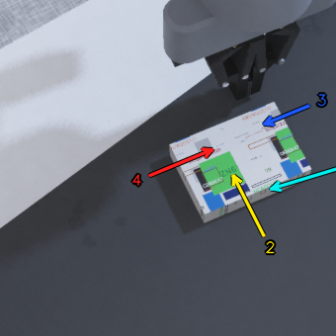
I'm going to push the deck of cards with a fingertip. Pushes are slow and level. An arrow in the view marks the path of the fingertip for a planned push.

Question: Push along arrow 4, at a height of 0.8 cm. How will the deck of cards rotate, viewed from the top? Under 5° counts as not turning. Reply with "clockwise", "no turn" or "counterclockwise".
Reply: clockwise

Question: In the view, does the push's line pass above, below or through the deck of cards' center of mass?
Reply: Above it

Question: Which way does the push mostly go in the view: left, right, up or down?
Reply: right

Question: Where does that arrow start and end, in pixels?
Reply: From (150, 175) to (211, 149)
